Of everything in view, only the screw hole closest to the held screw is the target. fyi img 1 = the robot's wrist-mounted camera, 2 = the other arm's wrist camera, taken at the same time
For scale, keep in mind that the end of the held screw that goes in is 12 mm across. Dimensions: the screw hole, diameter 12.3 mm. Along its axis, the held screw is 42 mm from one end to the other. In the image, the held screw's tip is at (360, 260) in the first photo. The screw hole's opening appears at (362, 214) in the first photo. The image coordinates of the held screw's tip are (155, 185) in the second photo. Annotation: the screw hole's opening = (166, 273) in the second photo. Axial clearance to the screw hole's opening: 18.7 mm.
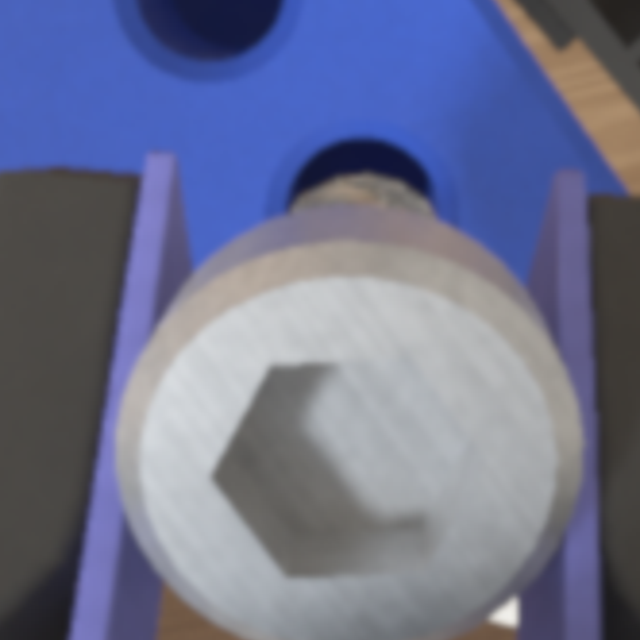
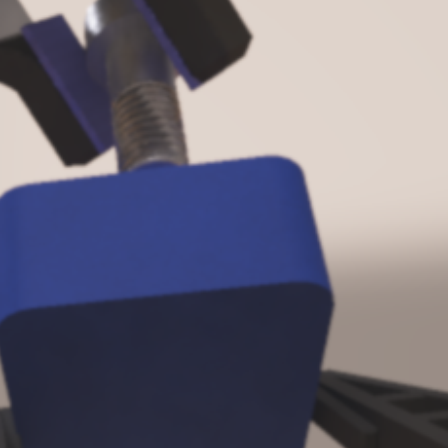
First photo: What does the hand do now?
It's lined up and straight, so guide it straight in.
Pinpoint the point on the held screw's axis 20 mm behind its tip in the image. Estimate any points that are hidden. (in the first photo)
(356, 334)
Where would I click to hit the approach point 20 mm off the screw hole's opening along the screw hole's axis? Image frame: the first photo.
(358, 264)
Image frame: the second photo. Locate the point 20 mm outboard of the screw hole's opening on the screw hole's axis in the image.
(154, 179)
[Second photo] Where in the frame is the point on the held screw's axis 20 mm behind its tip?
(144, 102)
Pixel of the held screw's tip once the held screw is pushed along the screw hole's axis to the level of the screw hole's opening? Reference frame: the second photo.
(167, 273)
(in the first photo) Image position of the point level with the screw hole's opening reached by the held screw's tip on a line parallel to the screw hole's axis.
(363, 213)
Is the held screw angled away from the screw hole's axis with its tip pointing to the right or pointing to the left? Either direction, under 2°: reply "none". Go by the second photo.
none
